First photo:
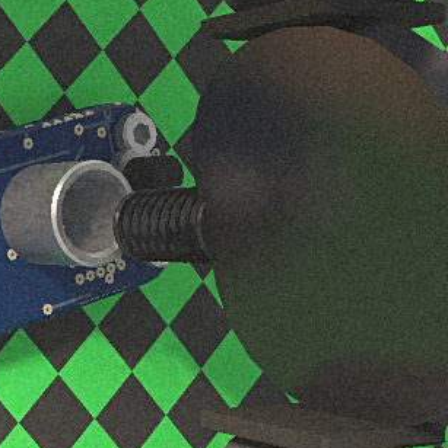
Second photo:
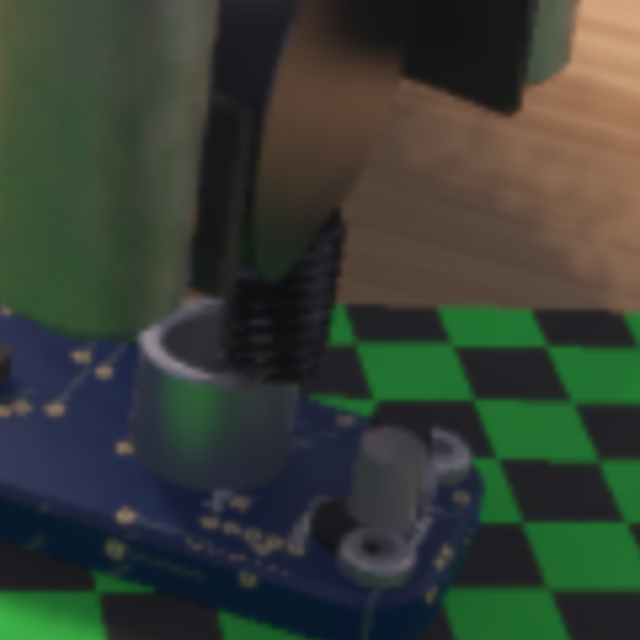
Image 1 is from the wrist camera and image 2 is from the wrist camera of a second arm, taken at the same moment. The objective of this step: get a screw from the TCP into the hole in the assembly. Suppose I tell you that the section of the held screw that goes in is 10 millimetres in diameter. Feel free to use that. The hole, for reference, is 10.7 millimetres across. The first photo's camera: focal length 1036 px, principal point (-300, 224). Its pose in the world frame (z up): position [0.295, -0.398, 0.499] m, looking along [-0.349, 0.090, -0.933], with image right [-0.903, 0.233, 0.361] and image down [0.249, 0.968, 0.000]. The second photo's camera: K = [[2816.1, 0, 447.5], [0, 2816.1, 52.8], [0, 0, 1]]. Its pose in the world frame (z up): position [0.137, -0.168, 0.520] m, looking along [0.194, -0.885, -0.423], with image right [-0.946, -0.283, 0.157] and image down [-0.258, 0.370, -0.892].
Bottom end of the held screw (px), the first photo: (139, 225)
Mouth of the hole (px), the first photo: (96, 213)
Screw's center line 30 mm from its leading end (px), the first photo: (347, 224)
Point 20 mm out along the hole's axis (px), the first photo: (219, 211)
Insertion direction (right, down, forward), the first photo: [-0.36, 0.00, 0.93]
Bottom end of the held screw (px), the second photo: (270, 357)
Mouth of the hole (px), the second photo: (223, 340)
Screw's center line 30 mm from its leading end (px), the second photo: (316, 48)
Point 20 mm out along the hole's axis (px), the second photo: (252, 141)
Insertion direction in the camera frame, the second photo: [-0.16, 0.89, 0.42]
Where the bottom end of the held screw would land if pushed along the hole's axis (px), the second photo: (267, 372)
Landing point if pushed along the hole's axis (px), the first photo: (130, 225)

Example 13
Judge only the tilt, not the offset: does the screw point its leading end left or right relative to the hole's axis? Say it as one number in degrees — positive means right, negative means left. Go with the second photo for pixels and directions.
0

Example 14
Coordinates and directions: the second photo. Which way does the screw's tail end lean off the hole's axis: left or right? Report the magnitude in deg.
0 degrees

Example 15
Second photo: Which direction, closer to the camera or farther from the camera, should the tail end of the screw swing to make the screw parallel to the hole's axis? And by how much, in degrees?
Closer, 1 degree

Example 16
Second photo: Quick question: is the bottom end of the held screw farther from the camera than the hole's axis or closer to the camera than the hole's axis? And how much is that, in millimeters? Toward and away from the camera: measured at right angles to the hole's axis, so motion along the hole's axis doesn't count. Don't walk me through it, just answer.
Closer, 4 mm

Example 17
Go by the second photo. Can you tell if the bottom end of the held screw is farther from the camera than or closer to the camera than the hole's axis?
Closer

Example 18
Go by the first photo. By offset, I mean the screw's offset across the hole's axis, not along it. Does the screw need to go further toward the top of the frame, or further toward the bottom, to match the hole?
Further toward the top

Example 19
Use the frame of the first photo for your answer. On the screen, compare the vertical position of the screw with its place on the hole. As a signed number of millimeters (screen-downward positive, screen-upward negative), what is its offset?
+2 mm
